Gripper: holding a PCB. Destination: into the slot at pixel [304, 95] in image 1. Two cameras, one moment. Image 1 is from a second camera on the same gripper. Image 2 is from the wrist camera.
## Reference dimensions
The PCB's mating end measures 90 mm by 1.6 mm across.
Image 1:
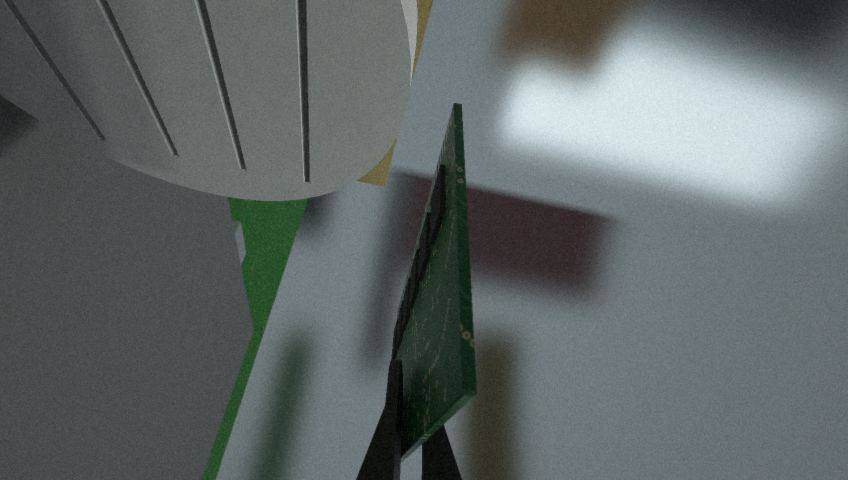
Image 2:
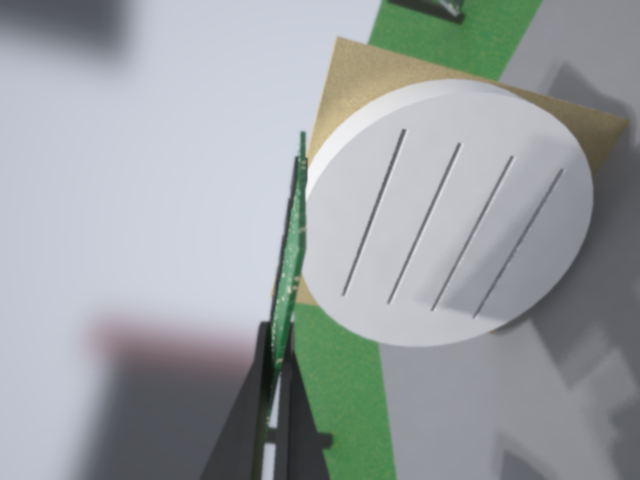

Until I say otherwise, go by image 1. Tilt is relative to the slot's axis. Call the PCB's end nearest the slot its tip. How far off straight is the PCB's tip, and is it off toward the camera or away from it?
7°, away from the camera
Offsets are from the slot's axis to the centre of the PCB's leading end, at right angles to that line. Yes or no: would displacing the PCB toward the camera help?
Yes
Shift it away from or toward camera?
Toward
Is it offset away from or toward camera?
Away
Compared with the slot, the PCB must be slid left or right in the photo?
Left
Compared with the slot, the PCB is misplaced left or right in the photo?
Right
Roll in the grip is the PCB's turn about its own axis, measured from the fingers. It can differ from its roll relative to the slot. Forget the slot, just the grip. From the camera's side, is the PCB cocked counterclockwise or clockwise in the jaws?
clockwise
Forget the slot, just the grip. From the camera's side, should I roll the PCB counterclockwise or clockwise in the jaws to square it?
counterclockwise
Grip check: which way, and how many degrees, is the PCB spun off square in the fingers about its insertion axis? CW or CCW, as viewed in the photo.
CW 10°
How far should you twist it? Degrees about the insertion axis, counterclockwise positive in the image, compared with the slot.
-5
